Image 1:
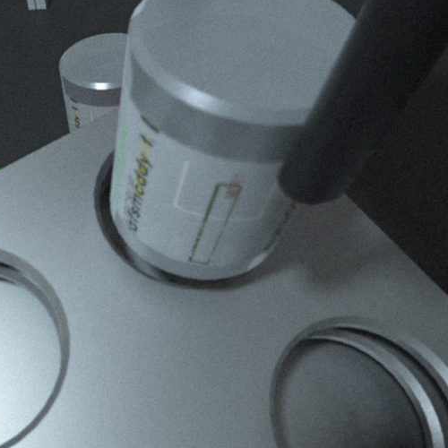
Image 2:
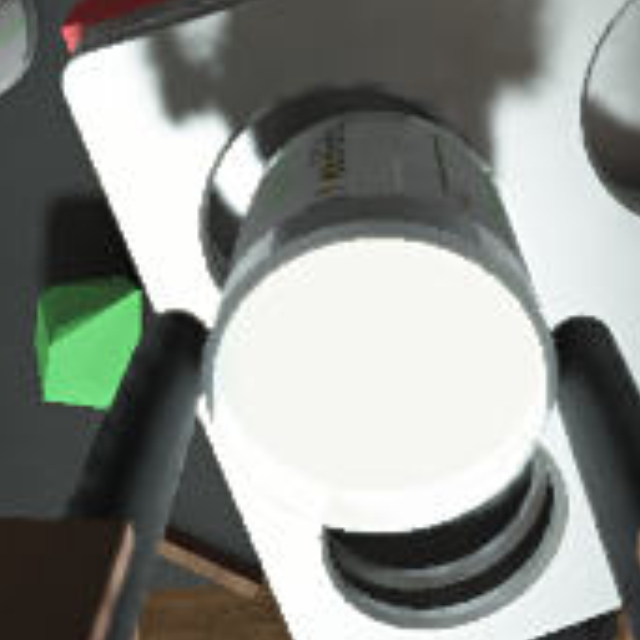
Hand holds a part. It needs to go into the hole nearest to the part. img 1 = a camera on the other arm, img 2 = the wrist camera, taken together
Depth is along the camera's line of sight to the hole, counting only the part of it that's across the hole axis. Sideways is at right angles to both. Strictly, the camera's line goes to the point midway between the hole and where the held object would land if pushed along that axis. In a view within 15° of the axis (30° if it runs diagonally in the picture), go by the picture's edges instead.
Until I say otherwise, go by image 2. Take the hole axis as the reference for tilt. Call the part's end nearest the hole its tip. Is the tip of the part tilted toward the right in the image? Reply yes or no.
yes
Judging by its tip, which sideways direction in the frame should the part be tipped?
Left
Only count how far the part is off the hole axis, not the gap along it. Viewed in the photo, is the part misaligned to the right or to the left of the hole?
Right
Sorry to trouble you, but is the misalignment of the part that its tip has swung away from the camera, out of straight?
Yes
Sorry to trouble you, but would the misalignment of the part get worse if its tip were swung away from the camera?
Yes
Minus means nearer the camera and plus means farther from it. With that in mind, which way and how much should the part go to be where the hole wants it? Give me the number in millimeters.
-2.8 mm
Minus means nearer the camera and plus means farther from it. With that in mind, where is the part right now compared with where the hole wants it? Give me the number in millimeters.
+2.8 mm
